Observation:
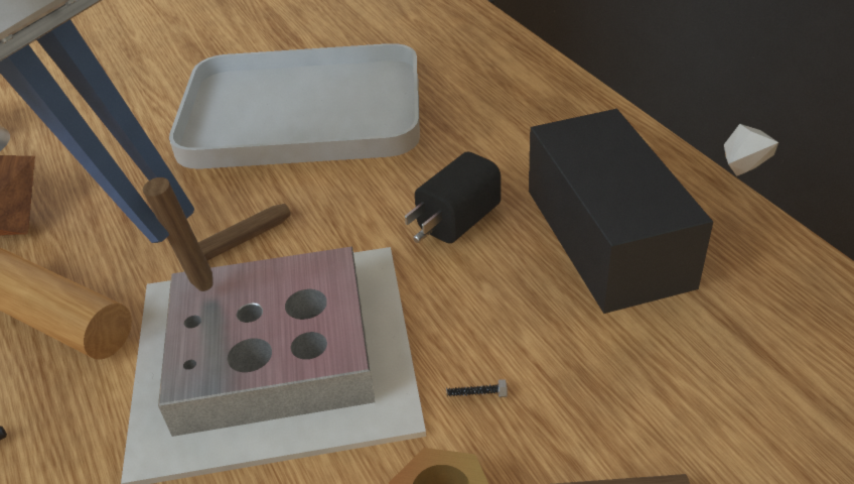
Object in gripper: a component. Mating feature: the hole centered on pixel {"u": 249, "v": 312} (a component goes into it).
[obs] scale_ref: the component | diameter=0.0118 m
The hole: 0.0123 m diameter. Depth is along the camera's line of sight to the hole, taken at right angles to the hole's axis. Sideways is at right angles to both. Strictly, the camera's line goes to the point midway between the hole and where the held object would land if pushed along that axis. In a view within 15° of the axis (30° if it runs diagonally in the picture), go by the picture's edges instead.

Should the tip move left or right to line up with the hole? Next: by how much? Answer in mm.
16 mm right
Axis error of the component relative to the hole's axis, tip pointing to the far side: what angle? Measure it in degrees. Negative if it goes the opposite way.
+5
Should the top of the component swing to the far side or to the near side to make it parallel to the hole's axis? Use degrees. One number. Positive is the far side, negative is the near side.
+5
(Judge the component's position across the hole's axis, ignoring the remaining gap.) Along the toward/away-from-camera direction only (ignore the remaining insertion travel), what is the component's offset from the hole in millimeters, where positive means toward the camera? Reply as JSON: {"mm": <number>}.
{"mm": -21}
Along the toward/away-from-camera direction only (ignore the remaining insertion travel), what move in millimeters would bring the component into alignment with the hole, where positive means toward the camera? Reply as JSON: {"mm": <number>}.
{"mm": 21}
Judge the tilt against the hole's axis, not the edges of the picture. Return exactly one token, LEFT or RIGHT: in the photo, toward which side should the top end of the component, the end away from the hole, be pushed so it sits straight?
RIGHT
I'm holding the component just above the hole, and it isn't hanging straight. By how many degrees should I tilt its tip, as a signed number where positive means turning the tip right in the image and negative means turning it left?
-5°
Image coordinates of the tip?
(205, 284)
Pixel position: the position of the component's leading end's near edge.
(206, 290)
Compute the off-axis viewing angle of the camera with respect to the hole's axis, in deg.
46
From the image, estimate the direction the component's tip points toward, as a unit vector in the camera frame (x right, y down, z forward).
[0.11, 0.66, 0.75]
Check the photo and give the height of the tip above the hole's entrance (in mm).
7
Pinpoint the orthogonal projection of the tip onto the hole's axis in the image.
(246, 302)
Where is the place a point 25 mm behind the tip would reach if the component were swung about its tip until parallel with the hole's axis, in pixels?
(192, 247)
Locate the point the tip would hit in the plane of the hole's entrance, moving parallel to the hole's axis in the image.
(208, 294)
